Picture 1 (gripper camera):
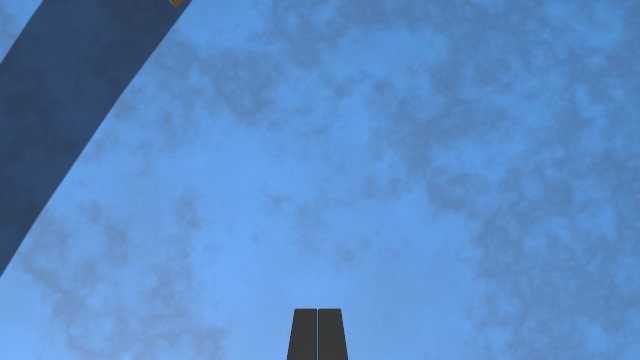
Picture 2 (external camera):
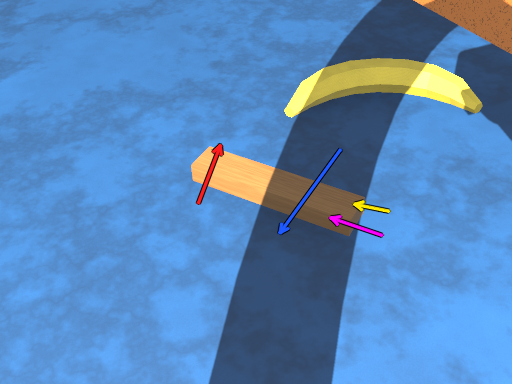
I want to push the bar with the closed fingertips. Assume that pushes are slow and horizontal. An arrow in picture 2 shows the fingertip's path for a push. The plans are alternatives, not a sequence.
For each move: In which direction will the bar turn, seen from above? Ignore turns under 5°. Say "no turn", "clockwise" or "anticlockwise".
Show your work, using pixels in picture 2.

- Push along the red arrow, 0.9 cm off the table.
Center of mass: [274, 188]
Path: [198, 202] to [220, 145]
Looking along the push, its line passes 4.8 cm left of the center of mass.
Pushing on the left turns it clockwise.
Answer: clockwise

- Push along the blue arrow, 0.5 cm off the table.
Center of mass: [274, 188]
Path: [340, 149] to [280, 232]
Looking along the push, its line passes 2.2 cm left of the center of mass.
Pushing on the left turns it clockwise.
Answer: clockwise
